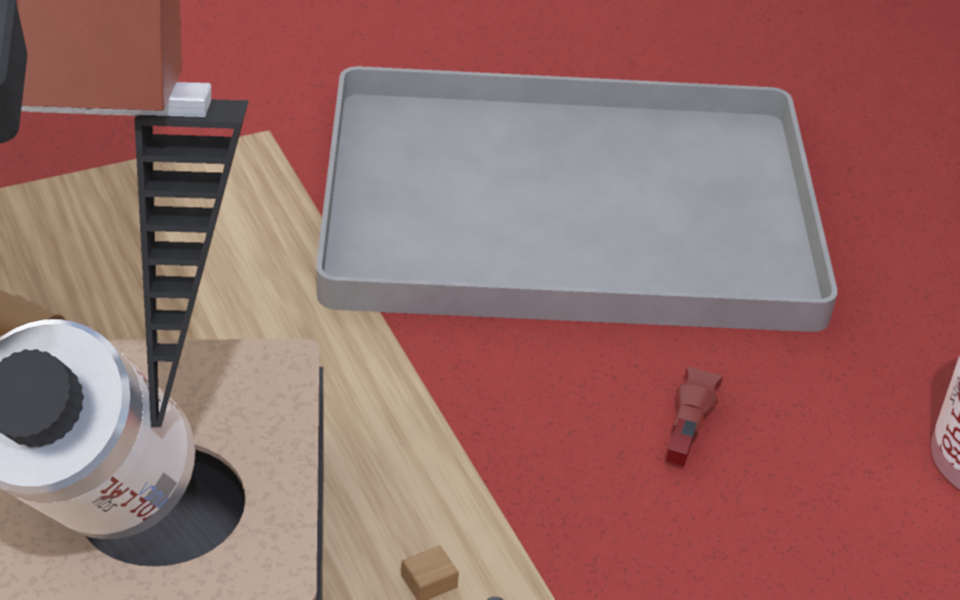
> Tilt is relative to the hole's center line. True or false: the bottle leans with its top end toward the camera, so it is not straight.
True
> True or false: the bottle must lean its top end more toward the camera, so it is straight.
False
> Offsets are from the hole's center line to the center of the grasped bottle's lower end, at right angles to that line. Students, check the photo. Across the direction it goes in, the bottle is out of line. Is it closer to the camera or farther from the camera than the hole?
Farther
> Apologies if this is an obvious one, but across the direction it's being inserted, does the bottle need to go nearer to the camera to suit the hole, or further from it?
nearer
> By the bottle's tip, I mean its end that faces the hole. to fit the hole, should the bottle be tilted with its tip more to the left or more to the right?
left
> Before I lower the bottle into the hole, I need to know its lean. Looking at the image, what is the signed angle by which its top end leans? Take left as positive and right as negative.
17°
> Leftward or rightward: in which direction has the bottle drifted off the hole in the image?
Leftward
